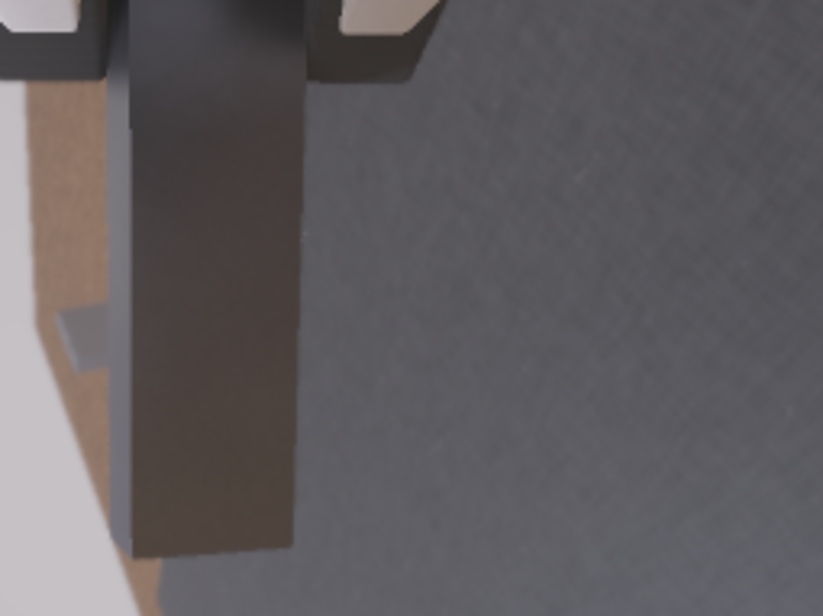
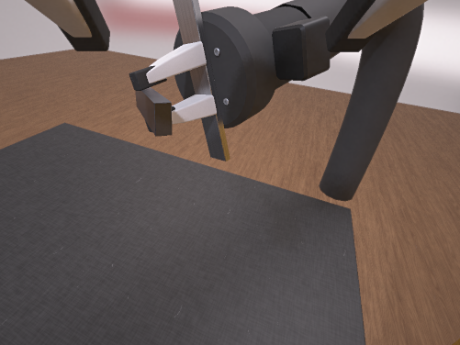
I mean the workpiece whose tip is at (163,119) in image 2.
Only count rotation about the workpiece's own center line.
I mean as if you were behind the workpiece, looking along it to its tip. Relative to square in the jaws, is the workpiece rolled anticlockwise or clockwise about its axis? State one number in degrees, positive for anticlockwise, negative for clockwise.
15
